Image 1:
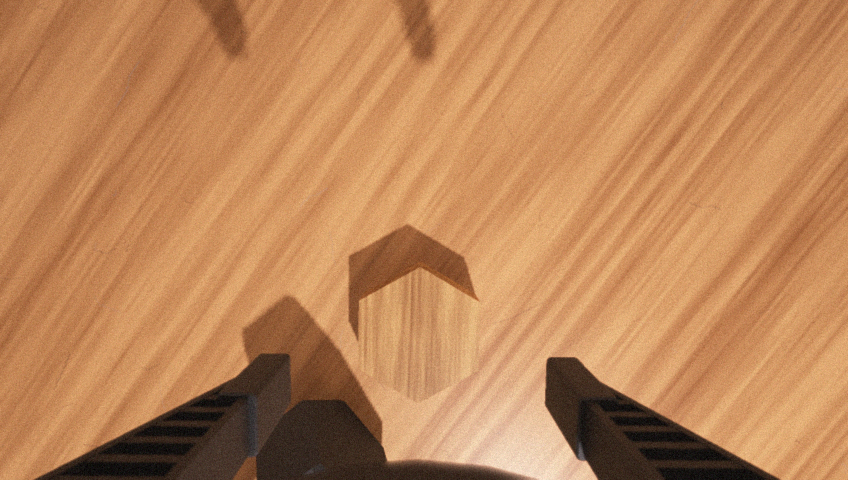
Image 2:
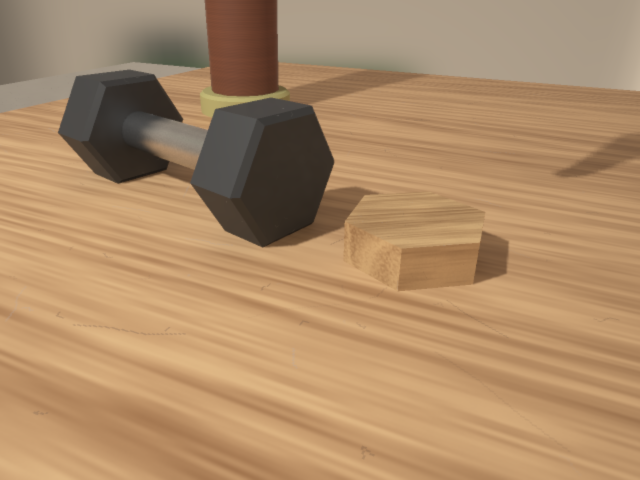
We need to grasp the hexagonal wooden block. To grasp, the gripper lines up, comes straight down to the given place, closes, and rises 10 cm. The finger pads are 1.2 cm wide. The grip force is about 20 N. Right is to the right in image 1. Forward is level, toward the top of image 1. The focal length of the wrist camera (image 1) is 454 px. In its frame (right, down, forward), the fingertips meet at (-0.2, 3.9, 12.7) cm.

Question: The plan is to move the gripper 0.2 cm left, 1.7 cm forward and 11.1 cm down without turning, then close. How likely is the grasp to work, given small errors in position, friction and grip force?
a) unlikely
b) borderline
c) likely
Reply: a

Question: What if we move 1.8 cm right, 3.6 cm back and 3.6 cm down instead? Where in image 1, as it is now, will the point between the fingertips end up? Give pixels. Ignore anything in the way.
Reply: (468, 436)
